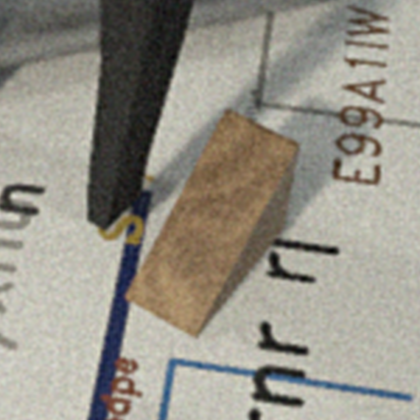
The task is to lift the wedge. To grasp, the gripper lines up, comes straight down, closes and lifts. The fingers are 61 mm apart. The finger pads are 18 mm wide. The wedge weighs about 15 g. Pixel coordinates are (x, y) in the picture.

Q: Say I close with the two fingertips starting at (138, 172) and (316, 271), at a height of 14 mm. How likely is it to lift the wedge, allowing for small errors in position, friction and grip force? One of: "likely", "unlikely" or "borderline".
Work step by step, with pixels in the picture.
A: Way in: clear.
The fingers overlap it by 19 mm from their tips.
Width at the pads: 23 mm
Once gripped, the pads press on it head-on.
Weight: about 15 g
Center of mass: (223, 220), 1 mm horizontally from the middle of where it's gripped
The pads can hold that.
Answer: likely
